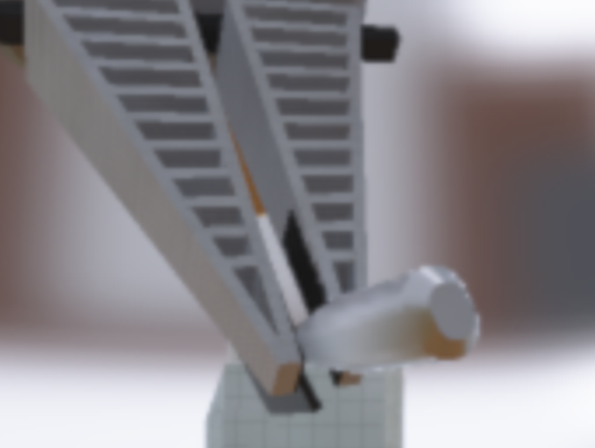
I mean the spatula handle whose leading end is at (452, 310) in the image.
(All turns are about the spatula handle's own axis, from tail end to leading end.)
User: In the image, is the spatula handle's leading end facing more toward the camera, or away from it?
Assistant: Toward
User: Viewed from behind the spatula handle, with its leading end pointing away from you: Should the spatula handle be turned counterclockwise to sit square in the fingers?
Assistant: Yes
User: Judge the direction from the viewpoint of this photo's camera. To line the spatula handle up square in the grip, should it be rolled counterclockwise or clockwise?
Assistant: Clockwise
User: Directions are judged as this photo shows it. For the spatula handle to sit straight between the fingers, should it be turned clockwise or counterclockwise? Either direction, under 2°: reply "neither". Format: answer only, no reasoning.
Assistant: Clockwise
